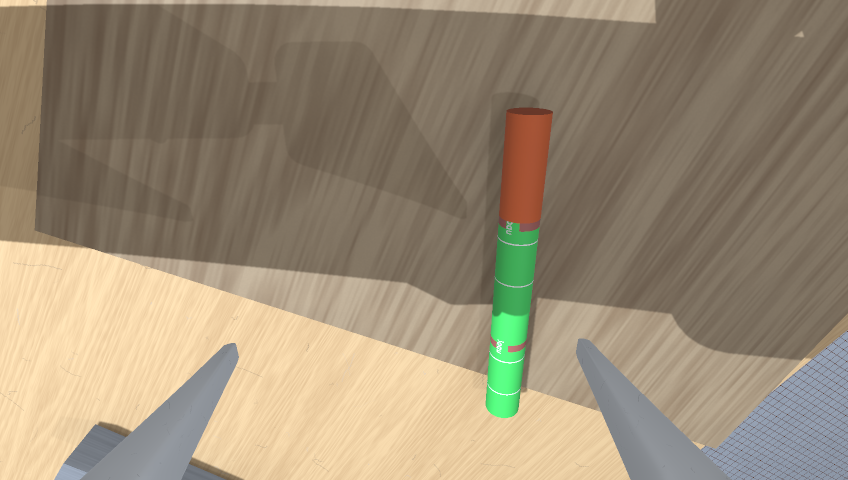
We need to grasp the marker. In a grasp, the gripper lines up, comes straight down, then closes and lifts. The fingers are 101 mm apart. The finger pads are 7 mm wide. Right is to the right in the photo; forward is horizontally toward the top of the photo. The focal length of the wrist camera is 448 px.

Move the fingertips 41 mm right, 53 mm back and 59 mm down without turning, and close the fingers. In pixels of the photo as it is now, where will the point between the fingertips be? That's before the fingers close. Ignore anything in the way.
(498, 357)

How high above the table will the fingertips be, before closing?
5 mm

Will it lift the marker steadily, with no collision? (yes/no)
yes

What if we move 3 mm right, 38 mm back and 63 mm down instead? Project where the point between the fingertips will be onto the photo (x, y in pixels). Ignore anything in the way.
(417, 327)

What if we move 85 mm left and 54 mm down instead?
(200, 264)

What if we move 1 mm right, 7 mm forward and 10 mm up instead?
(409, 349)

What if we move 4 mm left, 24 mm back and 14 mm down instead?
(398, 377)

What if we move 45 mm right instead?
(559, 347)

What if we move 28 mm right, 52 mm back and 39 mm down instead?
(478, 387)

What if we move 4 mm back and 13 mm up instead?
(407, 388)
